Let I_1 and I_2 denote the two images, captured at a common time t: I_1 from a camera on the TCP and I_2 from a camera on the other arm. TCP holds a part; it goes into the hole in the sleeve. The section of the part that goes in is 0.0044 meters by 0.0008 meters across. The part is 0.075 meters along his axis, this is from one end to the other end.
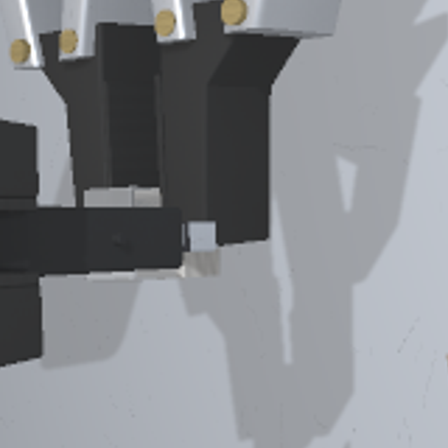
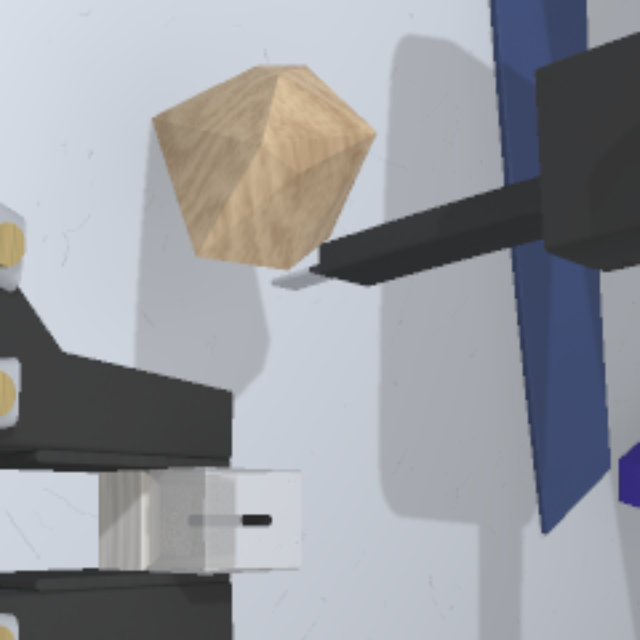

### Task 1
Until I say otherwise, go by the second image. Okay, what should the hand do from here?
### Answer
Tilt the part's back end 5.4° toward the bottom of the picture, pivoting on its tip. Shift the part 27 mm toward the bottom of the picture and 5 mm nearer to the camera. Then guide it straight in.
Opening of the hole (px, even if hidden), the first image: (106, 234)
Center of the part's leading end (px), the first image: (214, 236)
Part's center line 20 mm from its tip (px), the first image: (129, 239)
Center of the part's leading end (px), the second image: (283, 285)
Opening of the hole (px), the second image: (256, 520)
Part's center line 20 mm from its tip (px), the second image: (410, 245)
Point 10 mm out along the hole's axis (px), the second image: (315, 520)
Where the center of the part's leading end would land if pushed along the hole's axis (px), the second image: (267, 288)
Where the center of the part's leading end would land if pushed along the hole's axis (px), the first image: (226, 236)

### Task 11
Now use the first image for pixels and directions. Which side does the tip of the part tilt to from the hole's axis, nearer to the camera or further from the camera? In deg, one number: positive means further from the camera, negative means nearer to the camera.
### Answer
5.4

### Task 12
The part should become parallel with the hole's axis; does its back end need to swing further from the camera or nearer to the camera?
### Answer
Further
